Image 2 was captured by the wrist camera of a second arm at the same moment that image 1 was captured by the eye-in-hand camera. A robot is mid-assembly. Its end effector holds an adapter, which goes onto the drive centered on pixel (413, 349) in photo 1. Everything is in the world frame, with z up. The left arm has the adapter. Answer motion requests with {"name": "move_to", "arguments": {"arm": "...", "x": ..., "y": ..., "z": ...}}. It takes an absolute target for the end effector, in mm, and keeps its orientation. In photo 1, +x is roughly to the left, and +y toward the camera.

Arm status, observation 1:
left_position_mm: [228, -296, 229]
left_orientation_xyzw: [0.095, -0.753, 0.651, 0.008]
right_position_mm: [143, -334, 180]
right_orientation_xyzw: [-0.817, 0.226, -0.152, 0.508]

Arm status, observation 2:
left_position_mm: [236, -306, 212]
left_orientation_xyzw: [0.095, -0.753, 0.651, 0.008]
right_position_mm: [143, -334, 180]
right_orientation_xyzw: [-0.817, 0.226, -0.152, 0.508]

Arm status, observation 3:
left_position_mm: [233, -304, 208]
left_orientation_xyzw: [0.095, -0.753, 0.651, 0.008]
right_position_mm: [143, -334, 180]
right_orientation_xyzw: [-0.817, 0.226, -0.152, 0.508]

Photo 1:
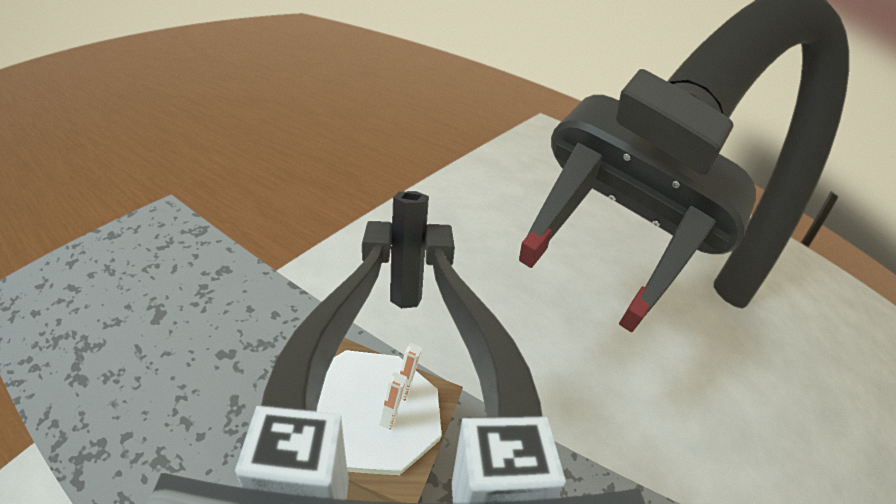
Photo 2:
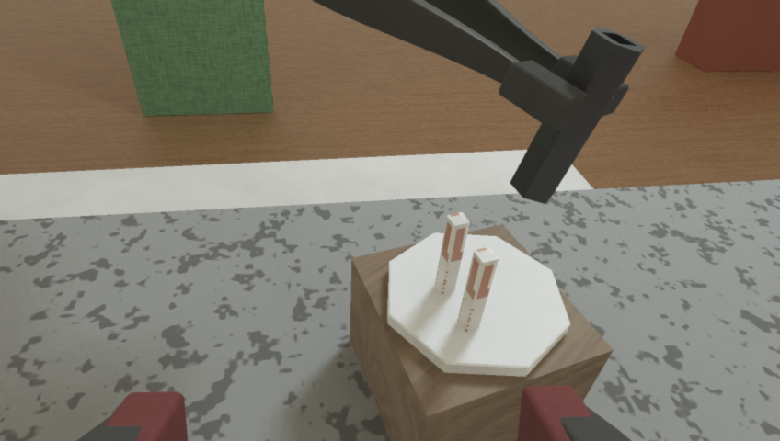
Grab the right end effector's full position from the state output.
[143, -334, 180]
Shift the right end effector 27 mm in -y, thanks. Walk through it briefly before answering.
Now at [143, -334, 180]
Move by [0, -27, 0]
x: 143 + 0 = 143
y: -334 - 27 = -361
z: 180 + 0 = 180
So: {"name": "move_to", "arguments": {"arm": "right", "x": 143, "y": -361, "z": 180}}
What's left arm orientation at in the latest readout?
[0.095, -0.753, 0.651, 0.008]
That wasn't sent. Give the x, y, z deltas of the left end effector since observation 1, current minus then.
[5, -8, -21]
